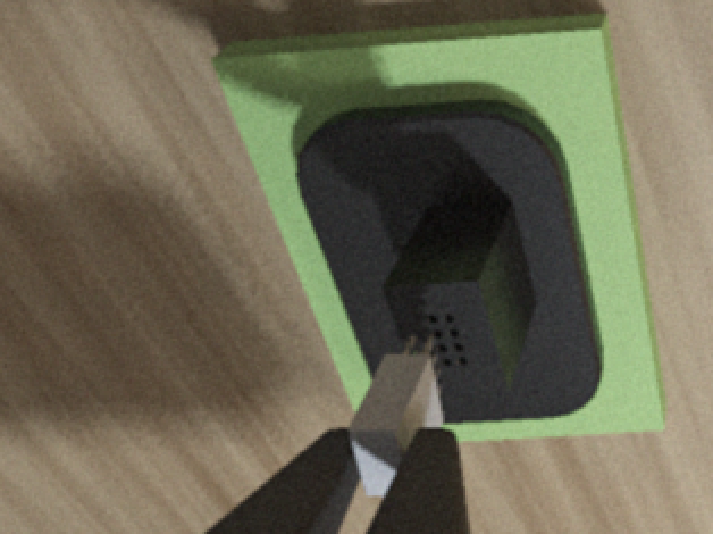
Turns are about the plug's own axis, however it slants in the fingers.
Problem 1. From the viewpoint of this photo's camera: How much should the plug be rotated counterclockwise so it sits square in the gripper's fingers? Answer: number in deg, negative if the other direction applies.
3
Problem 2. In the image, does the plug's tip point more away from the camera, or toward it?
away
